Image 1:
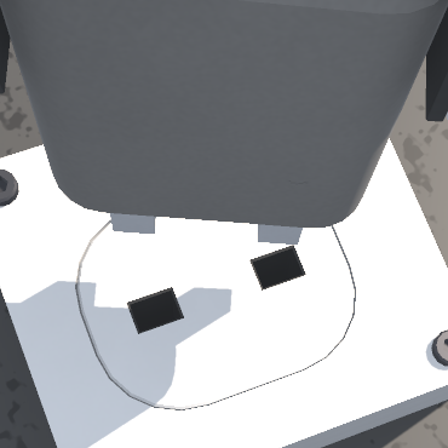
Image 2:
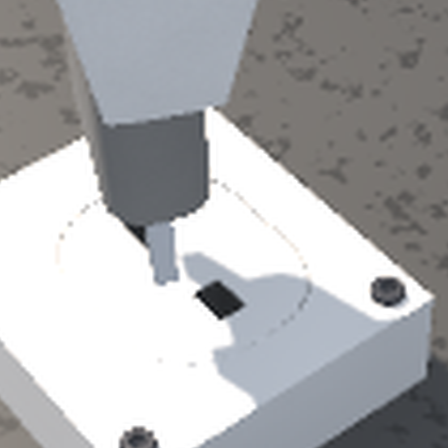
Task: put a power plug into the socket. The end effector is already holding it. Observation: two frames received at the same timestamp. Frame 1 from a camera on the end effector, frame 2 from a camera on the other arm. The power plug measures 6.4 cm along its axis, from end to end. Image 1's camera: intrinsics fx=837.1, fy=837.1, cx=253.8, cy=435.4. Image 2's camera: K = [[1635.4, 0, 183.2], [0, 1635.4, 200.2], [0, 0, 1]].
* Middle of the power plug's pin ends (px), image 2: x=150, y=228
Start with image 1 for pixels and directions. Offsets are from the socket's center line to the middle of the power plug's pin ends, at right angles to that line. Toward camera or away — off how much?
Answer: 5.2 mm away from the camera.
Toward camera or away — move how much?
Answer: 5.2 mm toward the camera.
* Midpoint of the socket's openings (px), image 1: x=217, y=288
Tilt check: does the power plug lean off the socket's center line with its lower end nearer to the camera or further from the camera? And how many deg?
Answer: Nearer, 1 deg
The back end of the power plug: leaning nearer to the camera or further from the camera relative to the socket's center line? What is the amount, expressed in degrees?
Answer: Further, 1 deg
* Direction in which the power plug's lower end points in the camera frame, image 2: [0.07, 0.72, 0.69]
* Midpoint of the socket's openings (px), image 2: x=181, y=263
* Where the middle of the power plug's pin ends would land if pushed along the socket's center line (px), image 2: x=155, y=277
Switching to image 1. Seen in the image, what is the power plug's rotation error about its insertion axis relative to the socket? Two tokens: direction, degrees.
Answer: clockwise 24
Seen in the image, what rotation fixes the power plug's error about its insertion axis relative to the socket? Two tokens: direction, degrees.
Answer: anticlockwise 24
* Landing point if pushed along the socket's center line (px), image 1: x=206, y=258
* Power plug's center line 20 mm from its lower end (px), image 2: x=140, y=140
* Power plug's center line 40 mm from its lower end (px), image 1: x=216, y=65
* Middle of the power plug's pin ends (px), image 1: x=206, y=227
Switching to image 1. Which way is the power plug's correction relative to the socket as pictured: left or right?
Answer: Right
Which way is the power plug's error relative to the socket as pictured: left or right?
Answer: Left
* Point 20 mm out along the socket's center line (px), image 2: x=175, y=183
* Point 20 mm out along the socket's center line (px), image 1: x=218, y=239
